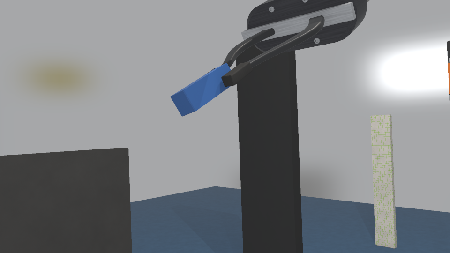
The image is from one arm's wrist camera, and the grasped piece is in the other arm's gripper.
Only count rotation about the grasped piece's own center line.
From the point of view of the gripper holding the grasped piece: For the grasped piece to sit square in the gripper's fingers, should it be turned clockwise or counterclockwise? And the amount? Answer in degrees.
counterclockwise, 12°

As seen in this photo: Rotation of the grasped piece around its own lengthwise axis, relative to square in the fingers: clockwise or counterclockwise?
counterclockwise
